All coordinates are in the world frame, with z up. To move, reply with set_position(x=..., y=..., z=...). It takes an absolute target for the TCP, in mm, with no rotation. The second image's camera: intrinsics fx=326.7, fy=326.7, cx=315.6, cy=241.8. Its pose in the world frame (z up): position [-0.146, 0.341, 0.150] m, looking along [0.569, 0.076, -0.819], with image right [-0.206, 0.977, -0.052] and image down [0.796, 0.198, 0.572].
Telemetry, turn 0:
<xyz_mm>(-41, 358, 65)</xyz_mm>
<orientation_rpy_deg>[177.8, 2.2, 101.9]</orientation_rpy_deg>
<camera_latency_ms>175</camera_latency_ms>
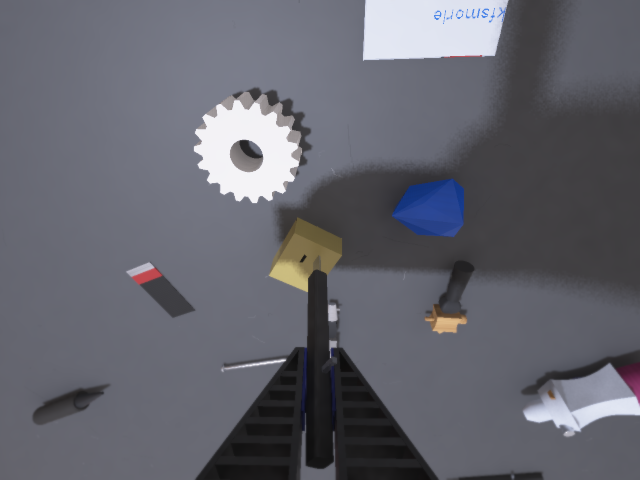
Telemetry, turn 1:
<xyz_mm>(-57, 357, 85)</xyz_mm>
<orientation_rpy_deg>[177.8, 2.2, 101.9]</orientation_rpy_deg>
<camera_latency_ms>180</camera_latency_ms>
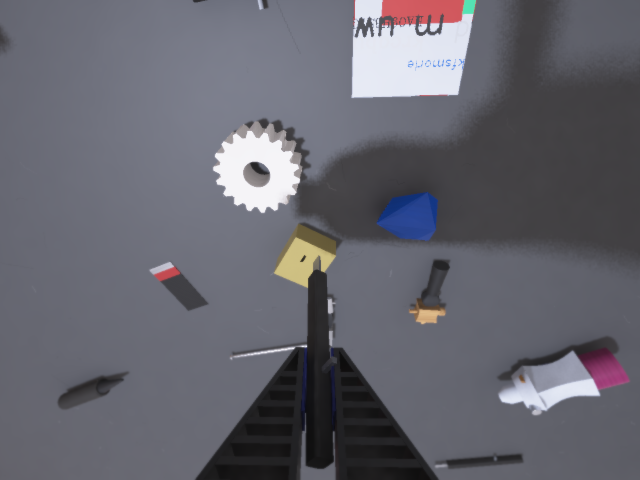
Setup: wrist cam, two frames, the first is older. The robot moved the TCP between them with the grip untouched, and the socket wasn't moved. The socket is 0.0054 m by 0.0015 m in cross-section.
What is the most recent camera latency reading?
180 ms
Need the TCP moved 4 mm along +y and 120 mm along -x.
set_position(x=-177, y=361, z=85)
